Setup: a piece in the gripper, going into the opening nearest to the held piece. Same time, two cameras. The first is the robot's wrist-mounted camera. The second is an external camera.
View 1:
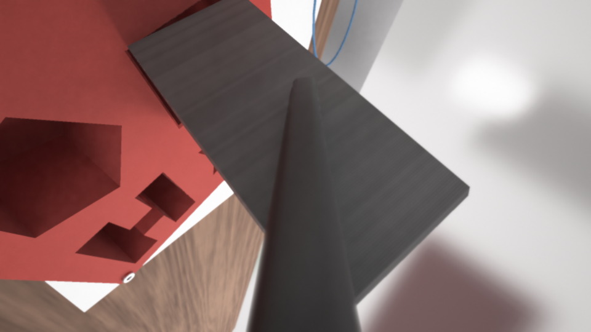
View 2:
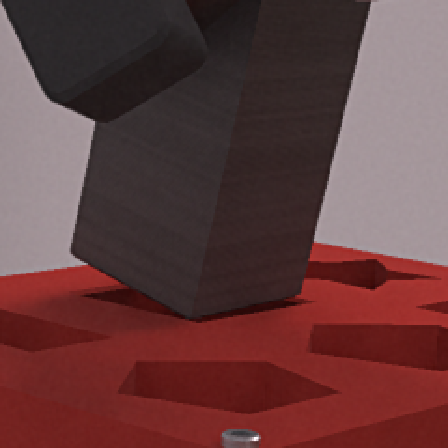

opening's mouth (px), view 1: x=199, y=64
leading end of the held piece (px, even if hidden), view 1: x=205, y=64
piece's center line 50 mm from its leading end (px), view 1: x=282, y=150
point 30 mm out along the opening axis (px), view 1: x=254, y=100
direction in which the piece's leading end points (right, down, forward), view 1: [-0.63, -0.70, 0.35]
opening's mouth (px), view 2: x=192, y=297
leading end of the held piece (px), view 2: x=184, y=277
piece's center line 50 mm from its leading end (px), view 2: x=227, y=83
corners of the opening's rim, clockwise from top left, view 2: x=72, y=292, x=187, y=275, x=311, y=301, x=198, y=321
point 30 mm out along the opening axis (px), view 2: x=198, y=176
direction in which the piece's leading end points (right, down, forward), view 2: [-0.20, 0.93, 0.30]
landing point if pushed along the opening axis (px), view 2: x=183, y=298
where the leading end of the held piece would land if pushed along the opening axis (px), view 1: x=196, y=58
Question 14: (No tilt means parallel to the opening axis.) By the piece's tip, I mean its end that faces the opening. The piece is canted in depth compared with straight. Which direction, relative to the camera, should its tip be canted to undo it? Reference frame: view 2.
Toward the camera
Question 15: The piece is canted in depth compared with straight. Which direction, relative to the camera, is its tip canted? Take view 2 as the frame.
Away from the camera
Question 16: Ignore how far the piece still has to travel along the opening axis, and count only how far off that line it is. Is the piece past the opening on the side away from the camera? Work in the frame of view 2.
No
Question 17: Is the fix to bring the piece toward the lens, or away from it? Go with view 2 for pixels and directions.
Away from the lens, 2.6 mm.
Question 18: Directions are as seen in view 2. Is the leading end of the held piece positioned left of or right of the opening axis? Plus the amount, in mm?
left, 2.1 mm
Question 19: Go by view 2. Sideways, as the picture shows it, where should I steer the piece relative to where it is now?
Further right
